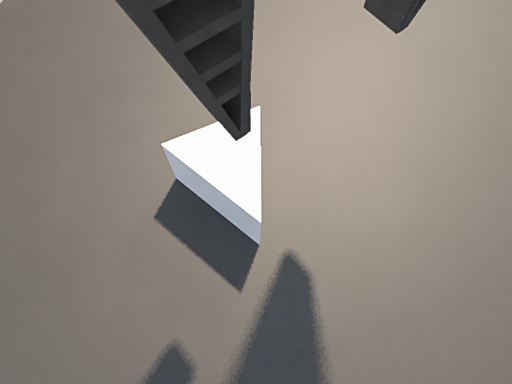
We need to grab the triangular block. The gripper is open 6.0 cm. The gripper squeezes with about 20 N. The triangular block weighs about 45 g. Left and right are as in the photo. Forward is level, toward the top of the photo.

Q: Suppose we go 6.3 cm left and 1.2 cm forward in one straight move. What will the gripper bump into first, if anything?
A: Nothing
